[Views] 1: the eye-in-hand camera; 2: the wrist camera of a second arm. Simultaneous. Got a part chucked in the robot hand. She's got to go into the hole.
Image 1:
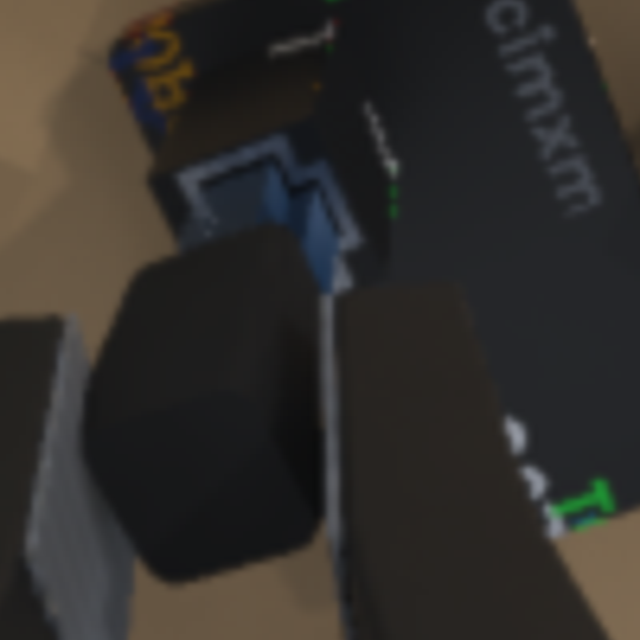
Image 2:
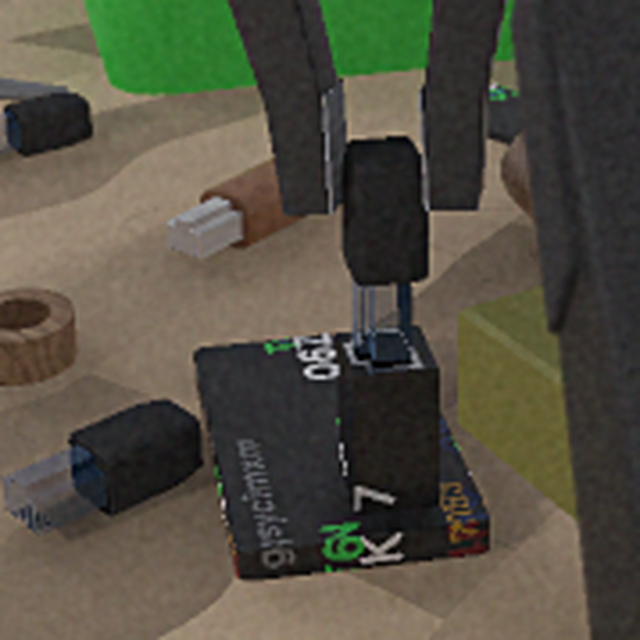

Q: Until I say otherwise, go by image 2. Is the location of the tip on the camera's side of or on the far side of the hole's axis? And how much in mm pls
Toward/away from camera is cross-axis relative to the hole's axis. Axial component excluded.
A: Far side, 0.1 mm
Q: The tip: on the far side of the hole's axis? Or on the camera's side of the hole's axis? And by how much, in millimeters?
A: Far side, 0.1 mm
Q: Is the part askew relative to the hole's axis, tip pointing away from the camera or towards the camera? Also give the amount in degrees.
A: 0°
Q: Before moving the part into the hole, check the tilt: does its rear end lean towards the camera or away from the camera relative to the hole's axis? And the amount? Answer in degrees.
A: 0°
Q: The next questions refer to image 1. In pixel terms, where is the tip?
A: (265, 237)
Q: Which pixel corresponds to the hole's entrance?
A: (266, 230)
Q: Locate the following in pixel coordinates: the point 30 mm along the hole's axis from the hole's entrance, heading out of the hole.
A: (214, 423)
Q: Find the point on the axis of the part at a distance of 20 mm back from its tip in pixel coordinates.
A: (234, 356)
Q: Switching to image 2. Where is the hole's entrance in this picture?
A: (386, 350)
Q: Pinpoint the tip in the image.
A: (386, 344)
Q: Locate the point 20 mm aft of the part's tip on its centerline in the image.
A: (385, 241)
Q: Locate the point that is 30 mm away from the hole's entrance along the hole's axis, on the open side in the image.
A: (384, 192)
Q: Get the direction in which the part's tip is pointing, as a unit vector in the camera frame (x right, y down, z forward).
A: [0.04, 0.94, 0.35]
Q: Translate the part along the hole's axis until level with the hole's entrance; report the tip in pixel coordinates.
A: (386, 349)
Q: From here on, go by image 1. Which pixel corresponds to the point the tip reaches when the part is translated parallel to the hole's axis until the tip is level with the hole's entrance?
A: (266, 232)
